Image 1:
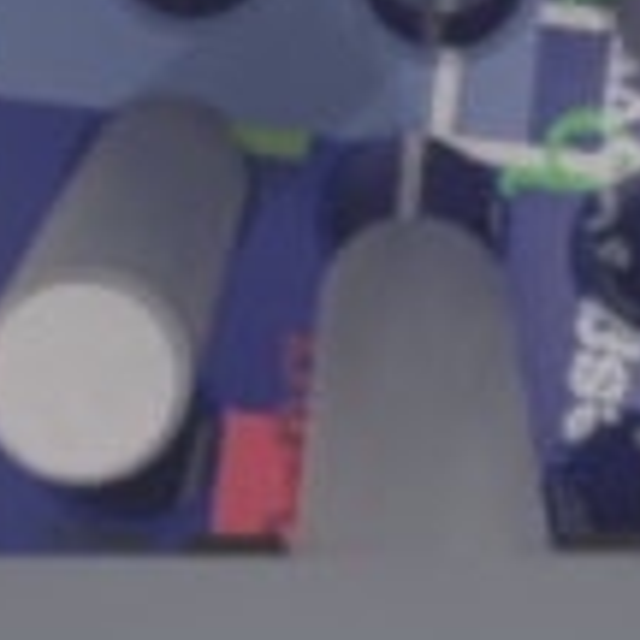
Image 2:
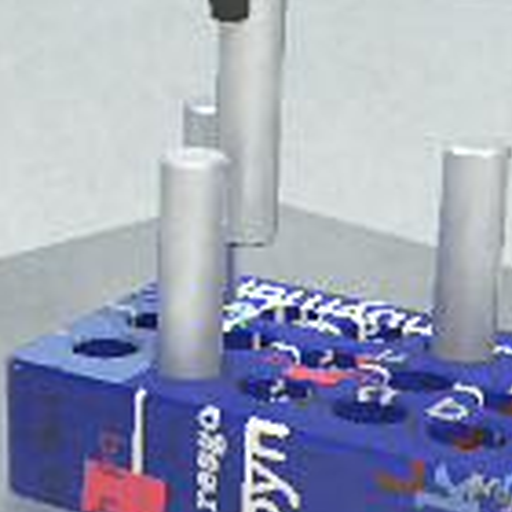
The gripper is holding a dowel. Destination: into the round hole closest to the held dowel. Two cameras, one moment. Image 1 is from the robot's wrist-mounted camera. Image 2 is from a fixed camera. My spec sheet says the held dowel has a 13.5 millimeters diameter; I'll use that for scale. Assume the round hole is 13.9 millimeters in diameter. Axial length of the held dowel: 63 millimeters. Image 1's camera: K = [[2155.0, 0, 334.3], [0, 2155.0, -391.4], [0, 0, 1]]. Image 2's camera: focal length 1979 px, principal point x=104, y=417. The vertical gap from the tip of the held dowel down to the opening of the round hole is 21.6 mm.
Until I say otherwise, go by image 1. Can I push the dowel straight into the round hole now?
Yes. It's lined up and straight, so guide it straight in.
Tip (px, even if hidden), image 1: x=414, y=306
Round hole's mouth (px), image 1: x=413, y=221
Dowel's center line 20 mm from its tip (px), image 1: x=417, y=409
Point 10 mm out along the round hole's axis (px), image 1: x=413, y=258
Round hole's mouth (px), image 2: x=241, y=337
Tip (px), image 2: x=244, y=239
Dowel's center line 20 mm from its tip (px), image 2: x=247, y=144
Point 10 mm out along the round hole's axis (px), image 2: x=242, y=292
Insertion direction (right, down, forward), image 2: [-0.01, 0.93, 0.37]
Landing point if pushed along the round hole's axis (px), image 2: x=241, y=337
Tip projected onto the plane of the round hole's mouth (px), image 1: x=413, y=221
